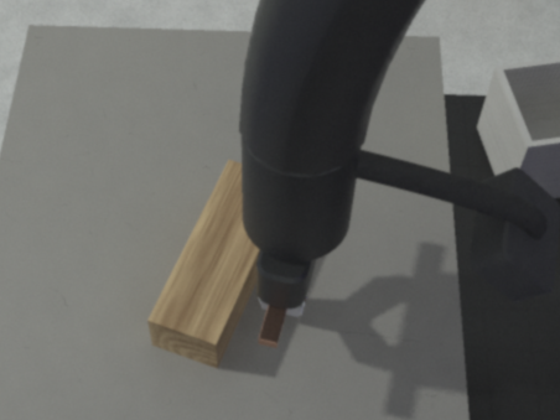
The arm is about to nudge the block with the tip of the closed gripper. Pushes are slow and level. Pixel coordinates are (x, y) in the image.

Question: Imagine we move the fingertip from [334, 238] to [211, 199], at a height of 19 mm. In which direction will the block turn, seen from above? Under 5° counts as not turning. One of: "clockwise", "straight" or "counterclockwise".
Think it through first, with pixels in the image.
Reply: In the image, it goes mostly left.
The center of mass is at [223, 260].
The push's line passes above the center of mass.
Pushing left, above the center of mass, turns it counterclockwise.
Answer: counterclockwise
